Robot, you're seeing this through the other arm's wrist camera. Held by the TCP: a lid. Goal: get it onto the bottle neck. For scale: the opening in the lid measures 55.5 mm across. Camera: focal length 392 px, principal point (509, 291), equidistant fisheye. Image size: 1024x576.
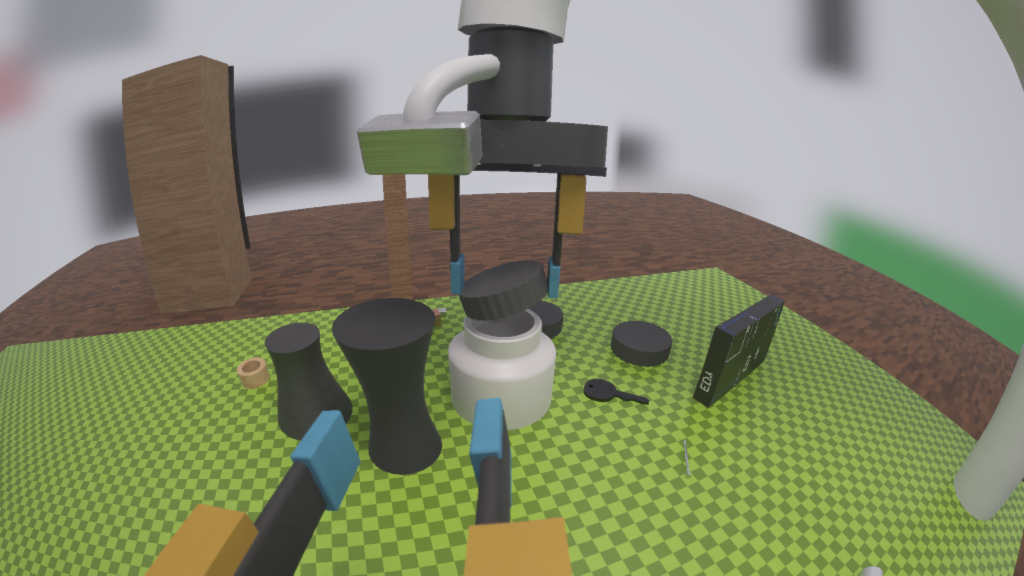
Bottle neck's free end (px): (502, 320)
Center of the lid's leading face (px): (506, 299)
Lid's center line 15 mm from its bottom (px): (500, 279)
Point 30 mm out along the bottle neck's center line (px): (503, 280)
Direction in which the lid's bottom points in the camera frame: [0.29, 0.90, 0.34]
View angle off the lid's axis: 69 deg

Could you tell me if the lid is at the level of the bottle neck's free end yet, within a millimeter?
No
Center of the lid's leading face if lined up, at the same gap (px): (503, 298)
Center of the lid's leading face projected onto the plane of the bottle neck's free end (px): (506, 320)
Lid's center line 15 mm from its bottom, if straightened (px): (507, 278)

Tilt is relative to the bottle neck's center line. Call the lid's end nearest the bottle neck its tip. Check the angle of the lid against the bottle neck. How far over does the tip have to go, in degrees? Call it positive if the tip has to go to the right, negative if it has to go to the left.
-18°

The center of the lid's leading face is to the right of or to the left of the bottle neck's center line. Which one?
Right

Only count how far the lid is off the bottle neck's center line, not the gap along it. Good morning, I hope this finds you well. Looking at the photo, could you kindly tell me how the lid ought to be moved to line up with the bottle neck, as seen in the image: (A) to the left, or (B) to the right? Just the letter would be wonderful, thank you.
A

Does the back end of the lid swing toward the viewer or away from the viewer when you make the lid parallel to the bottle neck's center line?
Toward
